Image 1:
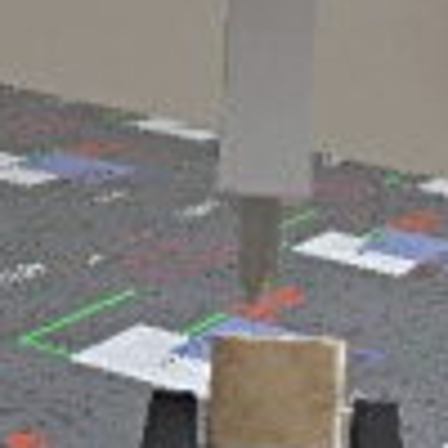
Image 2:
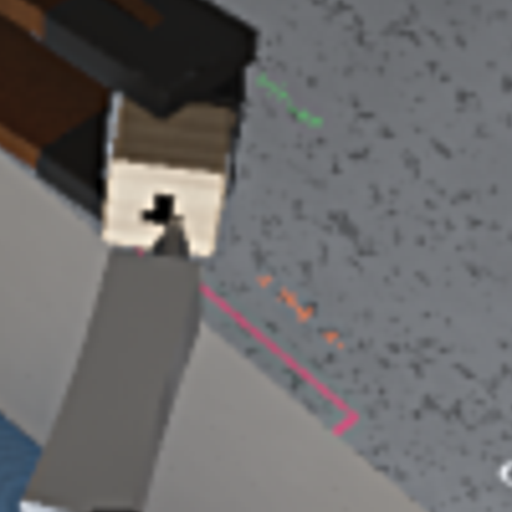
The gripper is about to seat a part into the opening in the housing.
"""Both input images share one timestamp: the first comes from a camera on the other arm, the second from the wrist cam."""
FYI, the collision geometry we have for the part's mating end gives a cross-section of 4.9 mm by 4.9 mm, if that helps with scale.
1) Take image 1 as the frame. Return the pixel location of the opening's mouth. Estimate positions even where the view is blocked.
(278, 344)

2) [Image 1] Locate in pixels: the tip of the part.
(255, 297)

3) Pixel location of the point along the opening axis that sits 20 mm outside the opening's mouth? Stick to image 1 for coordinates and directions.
(286, 187)

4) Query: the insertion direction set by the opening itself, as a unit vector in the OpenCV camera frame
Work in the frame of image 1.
[-0.05, 0.99, -0.16]

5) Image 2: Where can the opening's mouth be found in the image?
(163, 209)

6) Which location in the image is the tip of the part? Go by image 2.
(176, 224)

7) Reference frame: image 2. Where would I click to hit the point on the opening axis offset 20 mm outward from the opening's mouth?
(149, 314)

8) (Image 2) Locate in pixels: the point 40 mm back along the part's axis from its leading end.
(105, 449)

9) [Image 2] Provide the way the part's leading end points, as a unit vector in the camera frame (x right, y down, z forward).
[0.23, -0.75, 0.62]

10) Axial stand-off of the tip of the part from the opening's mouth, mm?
6.2 mm

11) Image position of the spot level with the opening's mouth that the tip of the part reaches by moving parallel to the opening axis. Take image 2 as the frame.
(180, 193)

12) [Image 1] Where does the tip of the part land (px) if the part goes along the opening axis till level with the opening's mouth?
(252, 345)

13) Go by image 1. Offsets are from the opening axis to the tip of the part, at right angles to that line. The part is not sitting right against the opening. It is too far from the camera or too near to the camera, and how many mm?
Too far from the camera, by 2.0 mm.

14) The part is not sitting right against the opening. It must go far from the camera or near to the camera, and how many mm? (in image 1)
Near to the camera, by 2.0 mm.

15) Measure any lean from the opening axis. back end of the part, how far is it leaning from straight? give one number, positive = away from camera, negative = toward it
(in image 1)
-7°

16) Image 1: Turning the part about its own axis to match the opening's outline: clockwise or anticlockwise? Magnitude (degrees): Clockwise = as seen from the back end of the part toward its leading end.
Can't tell exactly from this view: probably between 17° clockwise and 17° anticlockwise. I'd look again from closer, or from another side.
